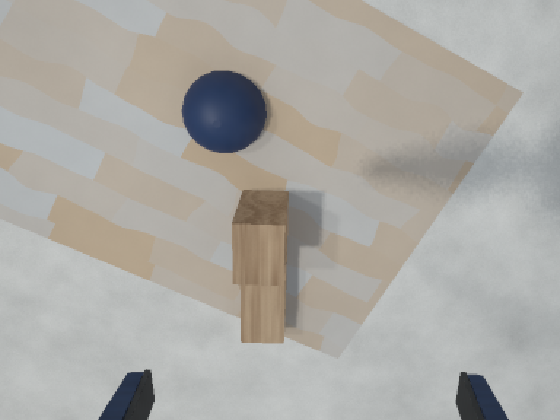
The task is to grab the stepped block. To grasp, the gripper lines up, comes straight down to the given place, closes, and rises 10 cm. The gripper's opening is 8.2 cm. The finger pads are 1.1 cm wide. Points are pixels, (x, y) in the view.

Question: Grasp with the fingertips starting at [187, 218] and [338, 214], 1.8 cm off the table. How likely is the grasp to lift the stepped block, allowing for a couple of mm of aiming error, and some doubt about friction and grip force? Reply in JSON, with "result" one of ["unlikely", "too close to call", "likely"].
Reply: {"result": "likely"}
